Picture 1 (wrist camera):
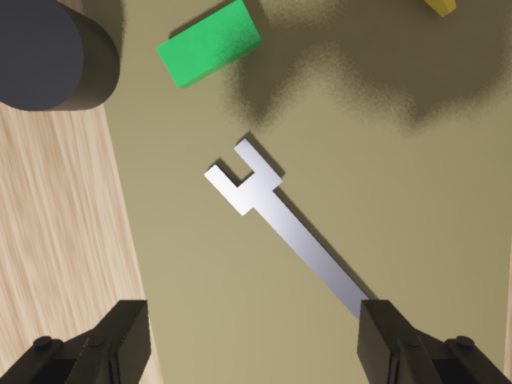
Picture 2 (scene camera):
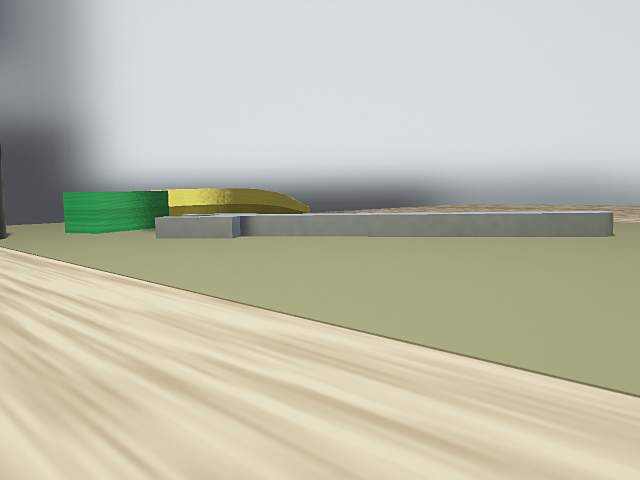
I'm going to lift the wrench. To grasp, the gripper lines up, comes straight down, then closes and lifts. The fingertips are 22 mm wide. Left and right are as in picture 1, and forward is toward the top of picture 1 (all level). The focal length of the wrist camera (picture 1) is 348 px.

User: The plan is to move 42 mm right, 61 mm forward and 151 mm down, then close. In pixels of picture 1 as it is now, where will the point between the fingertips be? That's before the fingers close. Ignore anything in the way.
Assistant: (311, 130)

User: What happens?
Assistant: A finger hits the wrench on the way in.
